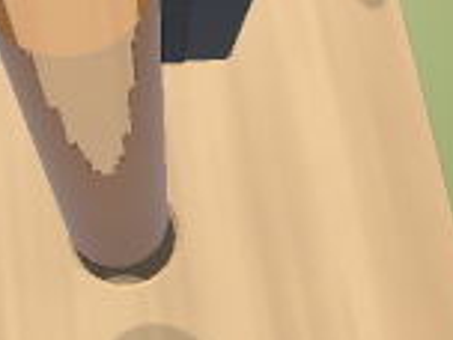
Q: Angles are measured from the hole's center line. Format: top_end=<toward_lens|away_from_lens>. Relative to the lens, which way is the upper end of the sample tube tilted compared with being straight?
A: top_end=toward_lens

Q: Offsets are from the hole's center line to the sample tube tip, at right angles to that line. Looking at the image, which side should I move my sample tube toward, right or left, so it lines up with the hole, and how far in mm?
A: Right, 1.2 mm

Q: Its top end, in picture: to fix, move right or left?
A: right

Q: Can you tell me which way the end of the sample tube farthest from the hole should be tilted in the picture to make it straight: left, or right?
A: Right

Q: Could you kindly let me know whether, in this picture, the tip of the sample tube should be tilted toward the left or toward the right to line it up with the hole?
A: The tip should be tilted toward the left.

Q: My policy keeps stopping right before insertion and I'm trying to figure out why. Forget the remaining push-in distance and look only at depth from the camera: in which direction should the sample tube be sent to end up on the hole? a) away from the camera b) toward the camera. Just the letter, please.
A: a

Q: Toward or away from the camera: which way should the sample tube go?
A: Away from the camera
